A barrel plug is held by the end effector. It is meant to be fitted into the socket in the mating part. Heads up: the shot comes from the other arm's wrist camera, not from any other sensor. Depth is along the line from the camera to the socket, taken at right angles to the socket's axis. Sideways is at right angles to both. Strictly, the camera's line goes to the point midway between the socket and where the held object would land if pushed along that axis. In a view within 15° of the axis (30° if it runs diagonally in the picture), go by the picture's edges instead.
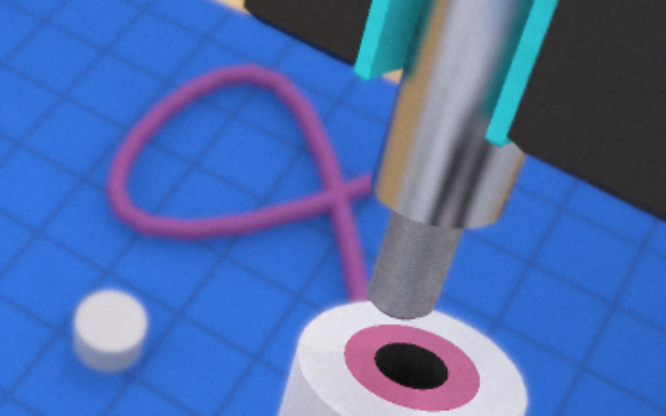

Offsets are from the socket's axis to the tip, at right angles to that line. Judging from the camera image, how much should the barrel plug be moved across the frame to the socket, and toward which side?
2.6 mm toward the right
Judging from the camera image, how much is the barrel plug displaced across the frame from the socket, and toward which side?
2.6 mm toward the left
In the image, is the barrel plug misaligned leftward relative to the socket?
Yes
